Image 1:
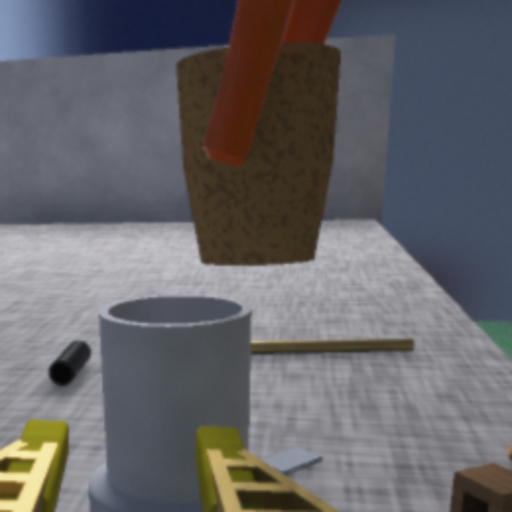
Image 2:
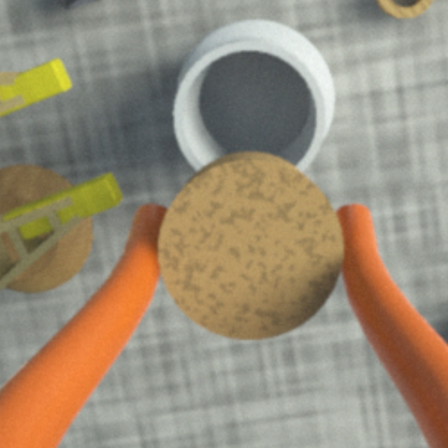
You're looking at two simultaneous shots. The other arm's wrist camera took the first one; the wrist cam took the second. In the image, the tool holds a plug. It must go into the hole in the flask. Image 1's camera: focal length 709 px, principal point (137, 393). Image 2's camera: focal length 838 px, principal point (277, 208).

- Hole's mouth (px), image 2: (250, 118)
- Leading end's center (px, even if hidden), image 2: (247, 209)
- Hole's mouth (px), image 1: (174, 308)
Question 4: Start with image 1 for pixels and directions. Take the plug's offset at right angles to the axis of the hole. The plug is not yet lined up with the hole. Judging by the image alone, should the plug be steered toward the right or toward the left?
Toward the left
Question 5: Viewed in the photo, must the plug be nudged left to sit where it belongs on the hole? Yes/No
Yes
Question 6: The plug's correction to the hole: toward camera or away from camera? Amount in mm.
Away from camera, 6 mm.
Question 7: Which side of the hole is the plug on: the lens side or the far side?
the lens side
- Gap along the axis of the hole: 13 mm
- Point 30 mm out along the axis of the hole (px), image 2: (245, 133)
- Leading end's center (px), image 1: (257, 260)
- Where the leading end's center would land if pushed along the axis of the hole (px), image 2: (249, 199)
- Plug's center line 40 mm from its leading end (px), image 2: (250, 247)
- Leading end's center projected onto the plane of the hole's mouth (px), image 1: (256, 313)
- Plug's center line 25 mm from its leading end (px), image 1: (256, 148)
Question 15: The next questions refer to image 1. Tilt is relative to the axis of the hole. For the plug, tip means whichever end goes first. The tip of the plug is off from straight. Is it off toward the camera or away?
toward
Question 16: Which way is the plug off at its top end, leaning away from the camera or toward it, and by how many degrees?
Away from the camera, 3°
